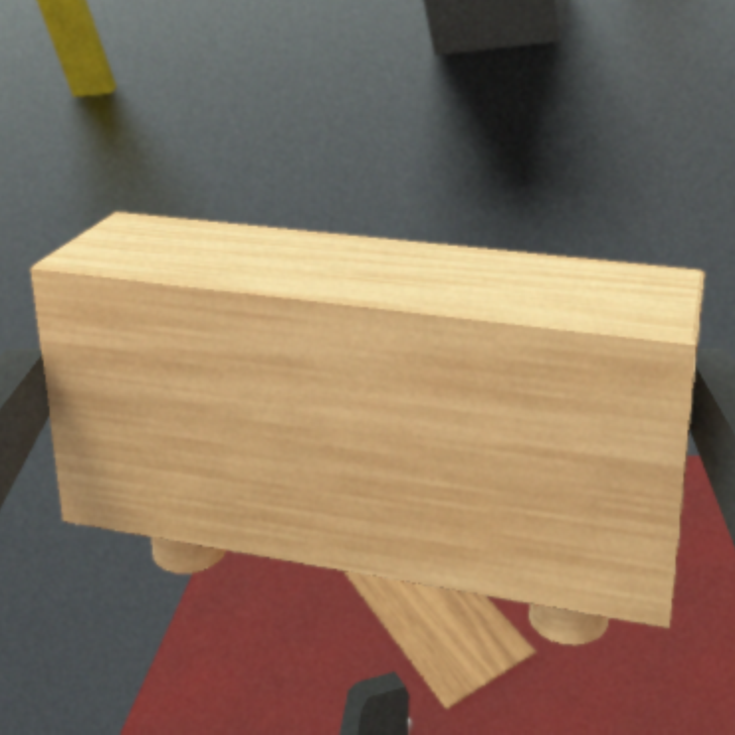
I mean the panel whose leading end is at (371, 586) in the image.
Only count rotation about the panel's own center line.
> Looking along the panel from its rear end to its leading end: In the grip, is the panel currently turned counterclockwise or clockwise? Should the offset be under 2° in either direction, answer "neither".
Clockwise
